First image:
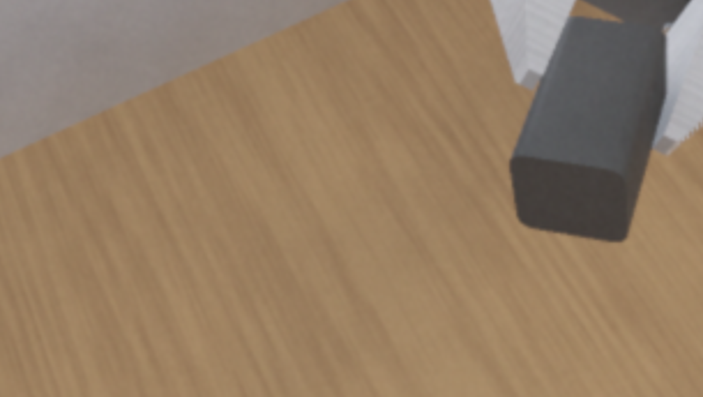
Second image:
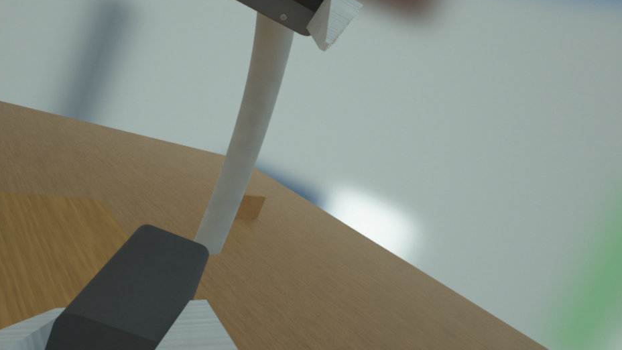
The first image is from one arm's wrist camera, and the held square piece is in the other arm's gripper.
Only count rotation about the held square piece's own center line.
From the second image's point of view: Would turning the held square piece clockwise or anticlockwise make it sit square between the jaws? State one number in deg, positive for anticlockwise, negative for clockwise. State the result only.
27
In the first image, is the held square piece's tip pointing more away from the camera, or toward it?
toward
